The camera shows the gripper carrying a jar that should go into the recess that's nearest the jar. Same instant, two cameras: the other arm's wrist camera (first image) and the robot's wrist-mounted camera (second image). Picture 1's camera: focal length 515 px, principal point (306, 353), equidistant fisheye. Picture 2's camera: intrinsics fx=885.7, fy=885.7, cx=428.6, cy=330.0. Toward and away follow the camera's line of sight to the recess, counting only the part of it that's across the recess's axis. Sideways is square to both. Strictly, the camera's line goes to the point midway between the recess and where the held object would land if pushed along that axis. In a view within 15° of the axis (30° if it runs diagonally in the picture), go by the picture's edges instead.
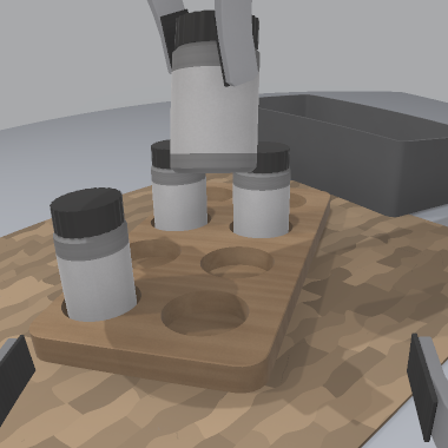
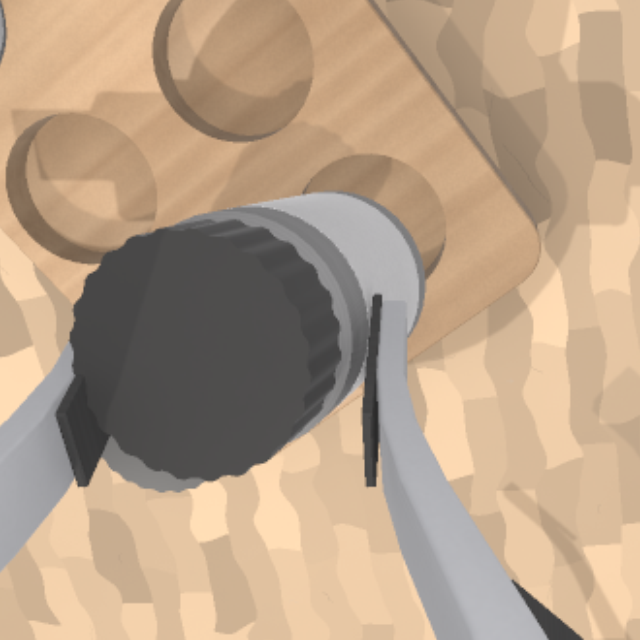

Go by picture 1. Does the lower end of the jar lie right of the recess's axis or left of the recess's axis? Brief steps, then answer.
Leading end at (213, 171), recess at (204, 311)
Gap along the axis ≈ 62.7 mm
Pushed straight in, it lands at (218, 307)
Its miss has a component of 13.4 px right
Scale that way ≈ 2.23 px/mm
Offset = 13.4 / 2.23 = 6.0 mm
=> right
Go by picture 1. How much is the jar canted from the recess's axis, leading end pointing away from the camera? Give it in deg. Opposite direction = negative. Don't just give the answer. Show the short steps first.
If it were straight, the jar would be seen about 75° from end-on
It's seen about 88° from end-on
Its tail end leans 88 - 75 = 13° farther from the camera, so its leading end points closer to the camera
=> -13
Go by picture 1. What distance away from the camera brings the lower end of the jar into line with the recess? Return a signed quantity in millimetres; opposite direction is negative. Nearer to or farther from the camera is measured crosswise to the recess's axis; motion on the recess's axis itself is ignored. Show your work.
Picture 1: leading end at (213, 171), recess at (204, 311)
Picture 2: leading end at (340, 280), recess at (370, 230)
Let g be the gap along the axis, d the offset away from picture 1's camera, and s the offset to the right in picture 1
s ≈ 6.0 mm
In picture 1 it looks 55.2 mm out along the axis: 0.86 g + 0.51 d - 0.01 s = 55.2
In picture 2 it looks -1.6 mm across the axis (right is positive): -0.99 d + 0.17 s = -1.6
Solving: g = 62.7 mm, d = 2.6 mm
=> -2.6
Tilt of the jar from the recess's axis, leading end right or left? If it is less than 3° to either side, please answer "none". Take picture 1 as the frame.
none
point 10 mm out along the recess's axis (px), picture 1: (203, 291)
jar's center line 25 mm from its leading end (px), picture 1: (214, 109)
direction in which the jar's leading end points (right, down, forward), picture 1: [-0.04, 0.92, 0.38]
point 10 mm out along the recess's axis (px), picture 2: (365, 240)
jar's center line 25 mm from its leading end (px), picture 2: (293, 304)
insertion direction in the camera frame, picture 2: [0.04, -0.36, 0.93]
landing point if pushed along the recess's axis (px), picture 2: (373, 205)
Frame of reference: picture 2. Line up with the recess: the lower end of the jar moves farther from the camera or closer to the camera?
farther
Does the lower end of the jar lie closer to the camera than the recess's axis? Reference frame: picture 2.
yes
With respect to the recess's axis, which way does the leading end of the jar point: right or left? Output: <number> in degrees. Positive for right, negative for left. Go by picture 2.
13
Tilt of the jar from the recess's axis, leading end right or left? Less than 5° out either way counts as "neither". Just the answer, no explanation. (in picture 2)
right
